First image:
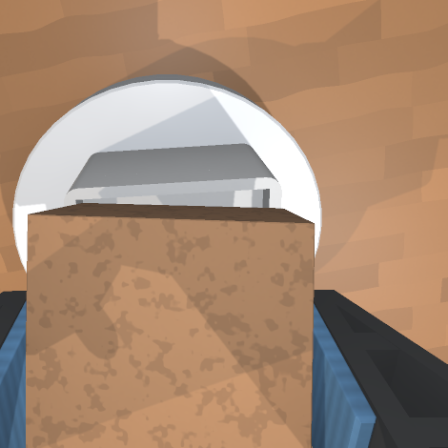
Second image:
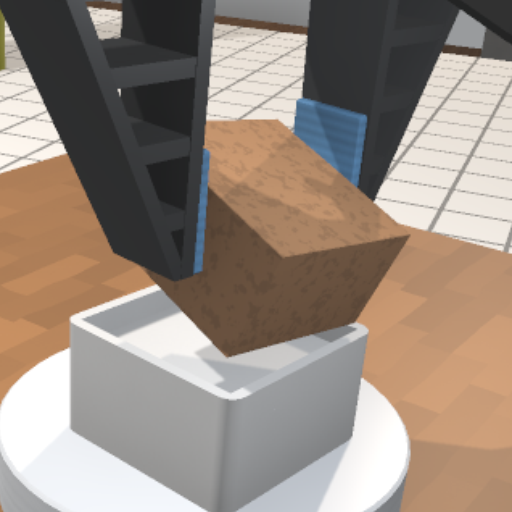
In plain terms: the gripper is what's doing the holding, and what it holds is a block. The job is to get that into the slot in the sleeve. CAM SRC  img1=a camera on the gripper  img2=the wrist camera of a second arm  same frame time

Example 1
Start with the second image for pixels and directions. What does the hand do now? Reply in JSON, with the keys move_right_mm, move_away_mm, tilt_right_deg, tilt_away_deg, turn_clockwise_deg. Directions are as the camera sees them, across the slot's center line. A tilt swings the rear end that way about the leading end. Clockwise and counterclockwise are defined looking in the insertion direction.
{"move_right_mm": -1.1, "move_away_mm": 0.7, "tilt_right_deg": -20, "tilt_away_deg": 9, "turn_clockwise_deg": -3}
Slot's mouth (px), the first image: (177, 276)
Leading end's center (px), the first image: (177, 305)
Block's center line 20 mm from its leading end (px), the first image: (164, 351)
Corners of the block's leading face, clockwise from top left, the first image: (82, 202), (283, 208), (279, 416), (79, 396)
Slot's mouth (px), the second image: (220, 324)
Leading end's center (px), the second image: (229, 274)
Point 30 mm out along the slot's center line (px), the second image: (231, 187)
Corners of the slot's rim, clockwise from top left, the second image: (80, 319), (212, 270), (357, 329), (231, 393)
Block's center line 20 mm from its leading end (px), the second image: (271, 194)
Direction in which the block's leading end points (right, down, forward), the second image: [-0.39, 0.73, 0.57]
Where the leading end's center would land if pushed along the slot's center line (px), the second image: (225, 326)
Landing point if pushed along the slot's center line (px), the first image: (176, 271)
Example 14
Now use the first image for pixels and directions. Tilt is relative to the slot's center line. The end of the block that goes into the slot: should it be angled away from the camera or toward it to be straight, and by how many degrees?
Toward the camera, 21°
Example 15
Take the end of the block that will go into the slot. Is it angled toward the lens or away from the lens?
Away from the lens
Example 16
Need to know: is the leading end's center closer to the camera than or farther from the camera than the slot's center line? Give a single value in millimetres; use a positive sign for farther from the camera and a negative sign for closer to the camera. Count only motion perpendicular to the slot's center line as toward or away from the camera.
-1.3
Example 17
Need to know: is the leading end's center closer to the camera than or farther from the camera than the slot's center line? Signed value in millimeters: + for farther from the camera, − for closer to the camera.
-1.3
